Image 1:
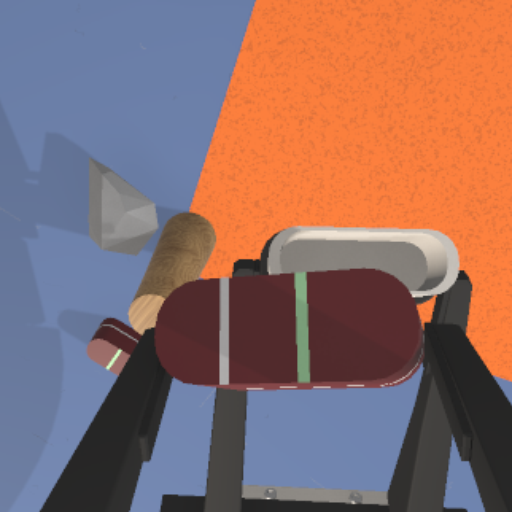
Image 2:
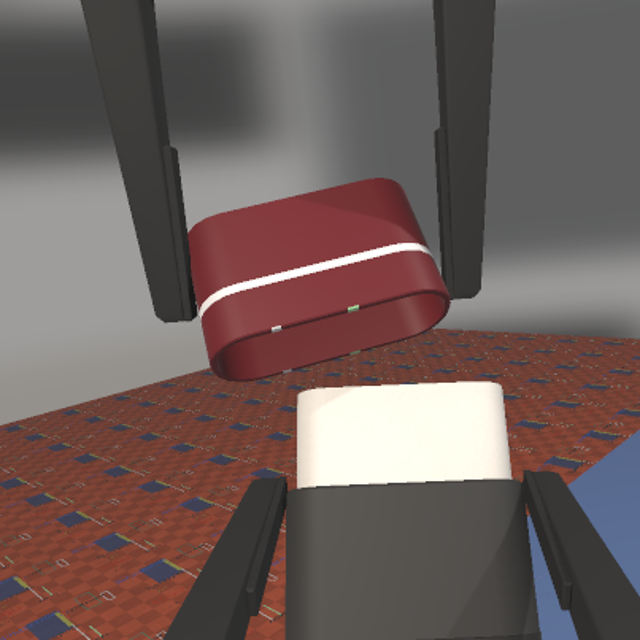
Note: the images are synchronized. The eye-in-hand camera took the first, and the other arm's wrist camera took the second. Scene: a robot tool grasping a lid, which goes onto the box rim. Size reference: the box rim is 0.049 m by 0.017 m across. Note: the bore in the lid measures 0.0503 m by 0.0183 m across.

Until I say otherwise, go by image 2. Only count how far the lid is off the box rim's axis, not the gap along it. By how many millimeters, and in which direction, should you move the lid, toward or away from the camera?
20.5 mm away from the camera
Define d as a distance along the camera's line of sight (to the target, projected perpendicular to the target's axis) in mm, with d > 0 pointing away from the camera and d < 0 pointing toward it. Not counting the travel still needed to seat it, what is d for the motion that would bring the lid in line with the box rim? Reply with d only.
20.5
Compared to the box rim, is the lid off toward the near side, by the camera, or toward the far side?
Toward the near side, 20.5 mm.
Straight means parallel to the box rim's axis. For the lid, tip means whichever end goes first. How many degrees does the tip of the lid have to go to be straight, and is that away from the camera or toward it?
8°, away from the camera
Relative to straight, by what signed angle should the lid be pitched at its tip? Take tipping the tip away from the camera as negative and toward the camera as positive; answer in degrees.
-8°
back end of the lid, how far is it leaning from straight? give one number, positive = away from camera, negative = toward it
+8°
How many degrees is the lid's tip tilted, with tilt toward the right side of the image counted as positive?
15°
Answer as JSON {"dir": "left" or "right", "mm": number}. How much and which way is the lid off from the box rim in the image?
{"dir": "left", "mm": 14.3}
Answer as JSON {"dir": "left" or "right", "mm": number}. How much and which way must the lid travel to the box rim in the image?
{"dir": "right", "mm": 14.3}
